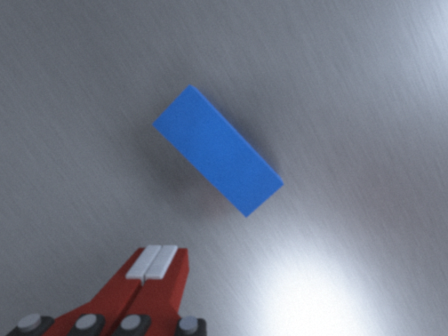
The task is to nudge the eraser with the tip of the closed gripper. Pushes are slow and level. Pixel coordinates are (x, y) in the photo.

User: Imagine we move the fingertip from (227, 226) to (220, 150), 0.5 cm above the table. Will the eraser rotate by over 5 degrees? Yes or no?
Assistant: Yes
